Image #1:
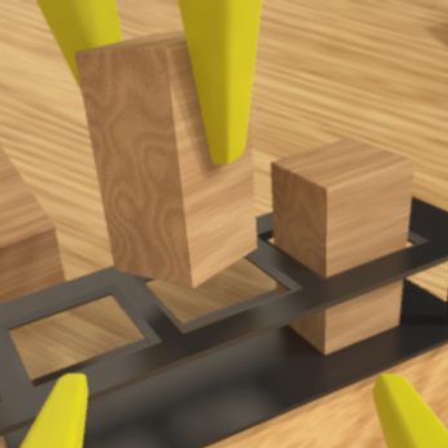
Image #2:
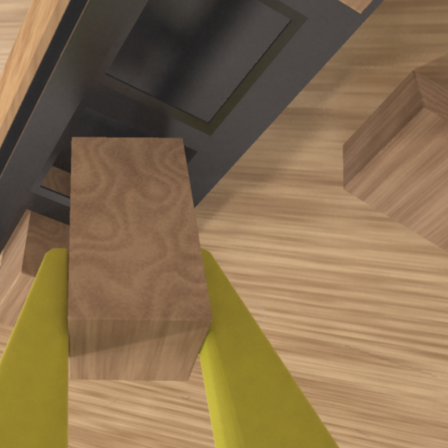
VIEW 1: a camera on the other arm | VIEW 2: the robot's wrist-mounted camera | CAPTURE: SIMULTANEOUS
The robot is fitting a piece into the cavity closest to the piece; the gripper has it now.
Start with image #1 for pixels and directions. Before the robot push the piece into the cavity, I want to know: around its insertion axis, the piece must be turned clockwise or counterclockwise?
Clockwise
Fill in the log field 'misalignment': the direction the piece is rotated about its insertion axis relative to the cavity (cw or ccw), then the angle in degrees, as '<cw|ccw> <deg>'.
ccw 26
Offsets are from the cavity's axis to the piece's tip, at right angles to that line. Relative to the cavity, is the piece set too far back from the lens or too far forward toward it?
Too far forward toward the lens, 2.4 mm.
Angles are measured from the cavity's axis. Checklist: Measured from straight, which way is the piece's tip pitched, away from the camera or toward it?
The tip is pitched 5° toward the camera.
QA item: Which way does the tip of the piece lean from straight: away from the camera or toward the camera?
The tip leans 5° toward the camera.
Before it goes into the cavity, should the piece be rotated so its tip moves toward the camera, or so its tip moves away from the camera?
It should be rotated so its tip moves away from the camera.
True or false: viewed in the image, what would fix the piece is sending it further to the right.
True
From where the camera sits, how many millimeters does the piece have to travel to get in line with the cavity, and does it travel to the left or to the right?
5.9 mm, to the right
